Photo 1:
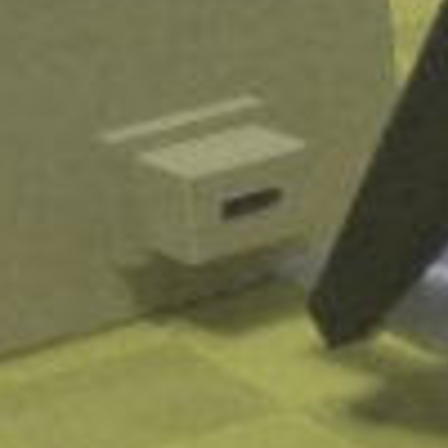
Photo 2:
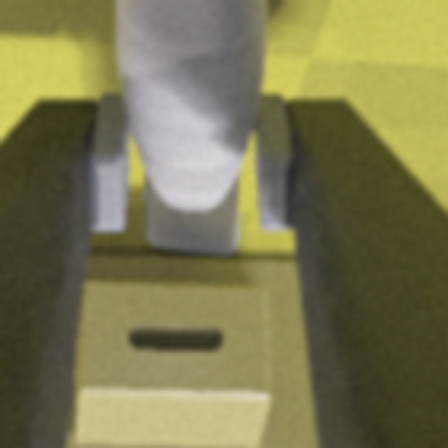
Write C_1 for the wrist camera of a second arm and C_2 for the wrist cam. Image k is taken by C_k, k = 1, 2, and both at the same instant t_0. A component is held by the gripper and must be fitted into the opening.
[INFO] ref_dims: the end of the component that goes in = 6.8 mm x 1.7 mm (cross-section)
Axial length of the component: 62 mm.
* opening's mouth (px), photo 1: [252, 204]
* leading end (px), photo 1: [296, 263]
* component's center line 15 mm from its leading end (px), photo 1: [389, 293]
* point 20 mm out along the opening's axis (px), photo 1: [360, 244]
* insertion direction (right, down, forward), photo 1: [-0.53, -0.32, 0.78]
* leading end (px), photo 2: [191, 241]
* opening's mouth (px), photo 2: [175, 337]
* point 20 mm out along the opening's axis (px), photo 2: [194, 226]
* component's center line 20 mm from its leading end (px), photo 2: [191, 114]
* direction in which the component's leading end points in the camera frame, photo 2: [0.00, 0.50, 0.87]
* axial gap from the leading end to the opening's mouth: 8.7 mm
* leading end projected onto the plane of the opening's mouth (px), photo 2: [184, 288]
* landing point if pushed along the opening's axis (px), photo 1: [251, 245]
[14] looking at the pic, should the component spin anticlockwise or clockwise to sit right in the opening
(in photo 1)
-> anticlockwise
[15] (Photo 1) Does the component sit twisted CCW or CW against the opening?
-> It sits twisted 8.1° CW.
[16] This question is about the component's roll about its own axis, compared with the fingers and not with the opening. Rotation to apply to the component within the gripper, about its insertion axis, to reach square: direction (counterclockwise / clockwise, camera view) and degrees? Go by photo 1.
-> counterclockwise, 8.1°
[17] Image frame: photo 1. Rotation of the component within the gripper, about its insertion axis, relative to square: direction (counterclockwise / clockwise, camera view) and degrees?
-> clockwise, 8.1°
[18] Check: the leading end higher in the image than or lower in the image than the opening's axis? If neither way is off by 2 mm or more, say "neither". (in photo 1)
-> lower
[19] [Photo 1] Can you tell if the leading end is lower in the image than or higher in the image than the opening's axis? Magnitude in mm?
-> 3.8 mm lower
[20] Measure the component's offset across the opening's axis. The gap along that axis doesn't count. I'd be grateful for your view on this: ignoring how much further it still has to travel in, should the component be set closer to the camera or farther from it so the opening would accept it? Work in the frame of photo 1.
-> closer
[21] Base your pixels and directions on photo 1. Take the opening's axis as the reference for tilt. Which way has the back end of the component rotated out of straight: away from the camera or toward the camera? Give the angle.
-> Away from the camera, 3.4°
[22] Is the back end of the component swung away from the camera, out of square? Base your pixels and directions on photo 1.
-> Yes
